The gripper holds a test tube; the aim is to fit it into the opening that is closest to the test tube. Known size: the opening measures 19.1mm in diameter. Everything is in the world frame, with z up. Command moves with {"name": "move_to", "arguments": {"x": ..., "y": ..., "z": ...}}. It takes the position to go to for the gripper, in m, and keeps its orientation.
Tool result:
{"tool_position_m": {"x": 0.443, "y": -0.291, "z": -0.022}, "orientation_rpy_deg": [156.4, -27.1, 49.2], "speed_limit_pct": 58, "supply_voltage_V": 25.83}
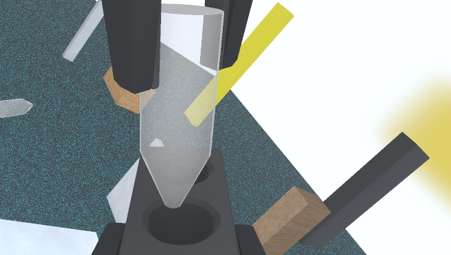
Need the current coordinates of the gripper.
{"x": 0.443, "y": -0.291, "z": -0.022}

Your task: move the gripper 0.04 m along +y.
{"name": "move_to", "arguments": {"x": 0.443, "y": -0.251, "z": -0.022}}
